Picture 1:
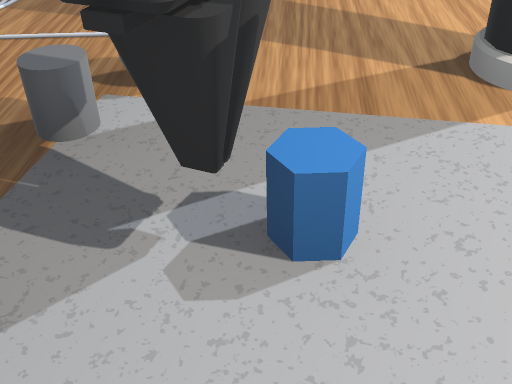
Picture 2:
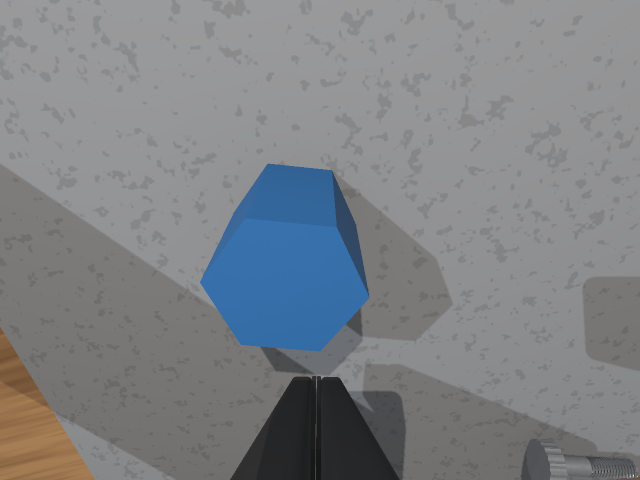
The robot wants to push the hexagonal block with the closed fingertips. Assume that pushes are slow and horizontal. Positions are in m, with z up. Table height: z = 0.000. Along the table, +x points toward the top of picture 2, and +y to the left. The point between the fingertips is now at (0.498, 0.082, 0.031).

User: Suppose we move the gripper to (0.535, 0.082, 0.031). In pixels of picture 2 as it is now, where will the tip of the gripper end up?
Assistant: (315, 295)

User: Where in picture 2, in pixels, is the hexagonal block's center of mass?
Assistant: (291, 248)

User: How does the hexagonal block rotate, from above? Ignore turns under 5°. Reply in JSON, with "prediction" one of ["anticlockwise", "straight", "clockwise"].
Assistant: {"prediction": "anticlockwise"}

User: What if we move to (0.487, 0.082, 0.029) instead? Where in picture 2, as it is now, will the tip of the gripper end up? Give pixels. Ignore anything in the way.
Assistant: (318, 415)

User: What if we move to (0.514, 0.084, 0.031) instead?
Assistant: (310, 354)

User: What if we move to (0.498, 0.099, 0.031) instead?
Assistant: (262, 395)

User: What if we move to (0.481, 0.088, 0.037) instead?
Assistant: (297, 448)
